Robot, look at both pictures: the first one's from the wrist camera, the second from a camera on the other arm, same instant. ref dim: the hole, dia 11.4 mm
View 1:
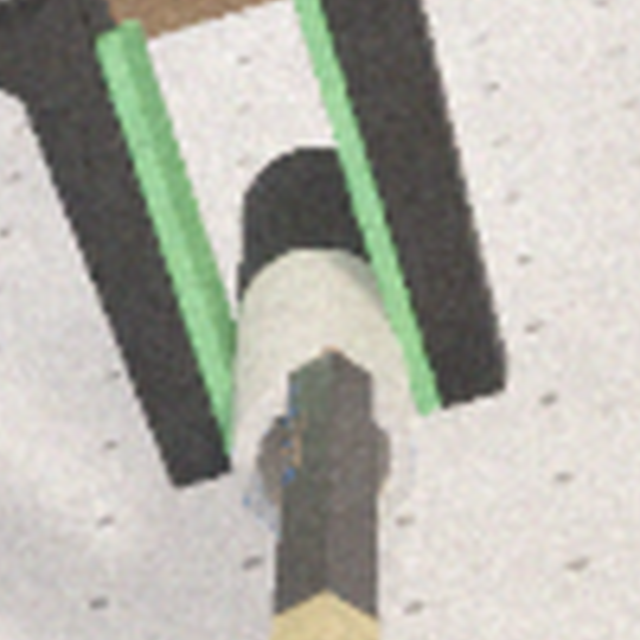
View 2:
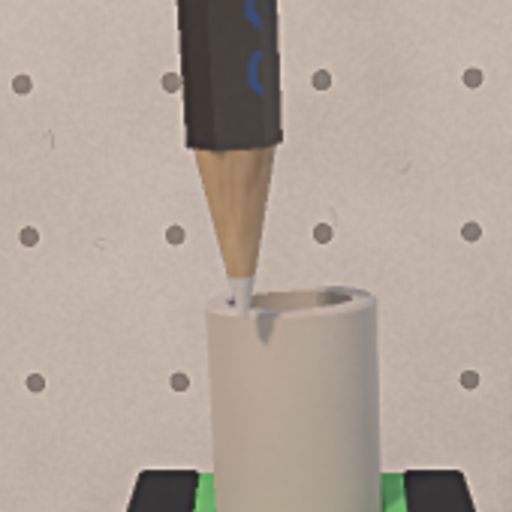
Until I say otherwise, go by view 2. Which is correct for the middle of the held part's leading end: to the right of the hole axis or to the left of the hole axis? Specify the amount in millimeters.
Left, 4.2 mm

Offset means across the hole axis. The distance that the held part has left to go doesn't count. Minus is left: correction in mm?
4.2 mm

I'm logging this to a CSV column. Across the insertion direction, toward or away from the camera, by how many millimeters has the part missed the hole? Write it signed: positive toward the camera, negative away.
9.7

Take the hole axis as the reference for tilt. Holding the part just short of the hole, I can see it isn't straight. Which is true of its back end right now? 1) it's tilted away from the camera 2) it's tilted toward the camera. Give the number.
2

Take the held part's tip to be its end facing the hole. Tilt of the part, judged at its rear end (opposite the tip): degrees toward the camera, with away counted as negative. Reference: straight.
4°
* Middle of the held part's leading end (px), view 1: (331, 345)
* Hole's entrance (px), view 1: (323, 463)
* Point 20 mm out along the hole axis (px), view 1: (327, 561)
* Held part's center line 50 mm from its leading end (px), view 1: (326, 559)
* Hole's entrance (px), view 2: (290, 298)
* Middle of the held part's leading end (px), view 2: (243, 316)
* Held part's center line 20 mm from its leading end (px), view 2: (230, 67)
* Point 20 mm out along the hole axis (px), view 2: (281, 67)
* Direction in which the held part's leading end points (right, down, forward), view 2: [0.04, 0.93, 0.36]
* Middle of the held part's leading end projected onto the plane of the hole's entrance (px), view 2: (243, 318)
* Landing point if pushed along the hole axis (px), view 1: (331, 344)
